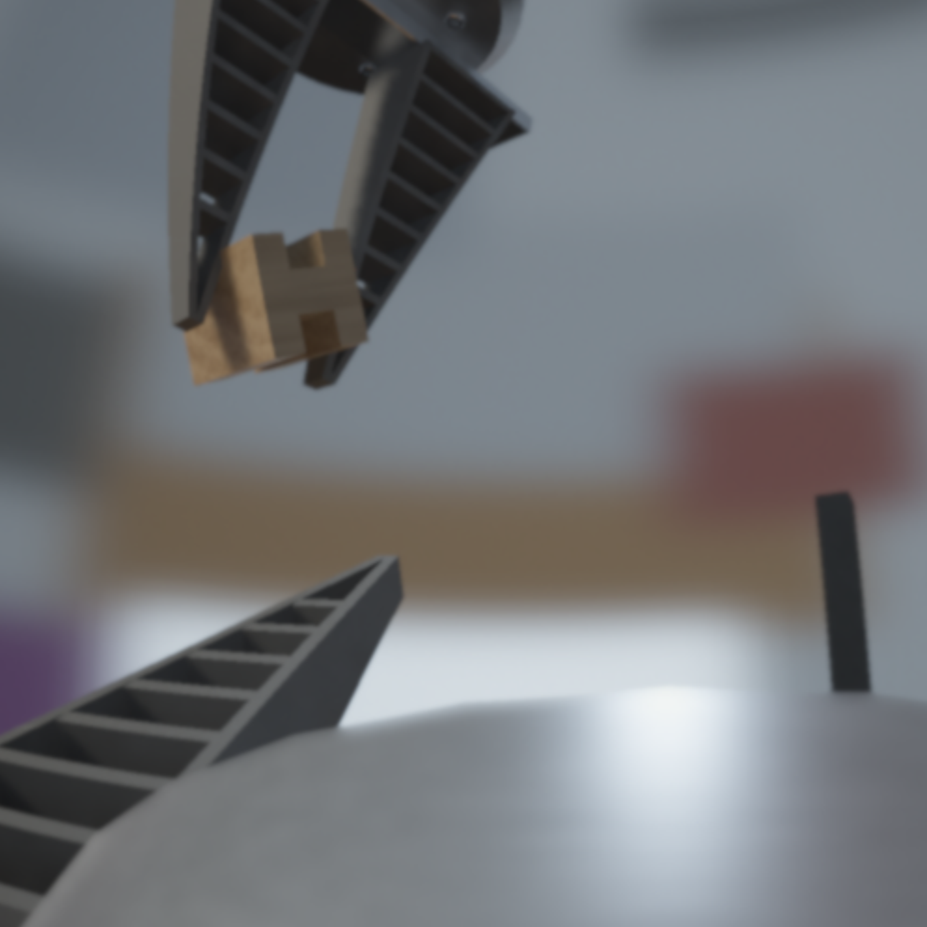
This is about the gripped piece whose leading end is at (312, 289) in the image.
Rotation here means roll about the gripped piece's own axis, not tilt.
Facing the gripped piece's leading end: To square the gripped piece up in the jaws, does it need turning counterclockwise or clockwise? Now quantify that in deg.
30.1° clockwise
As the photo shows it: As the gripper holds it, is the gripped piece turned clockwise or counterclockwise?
Counterclockwise
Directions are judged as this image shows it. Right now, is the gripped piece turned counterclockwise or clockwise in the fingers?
Counterclockwise
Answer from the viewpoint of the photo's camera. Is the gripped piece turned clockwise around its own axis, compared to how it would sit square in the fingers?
No
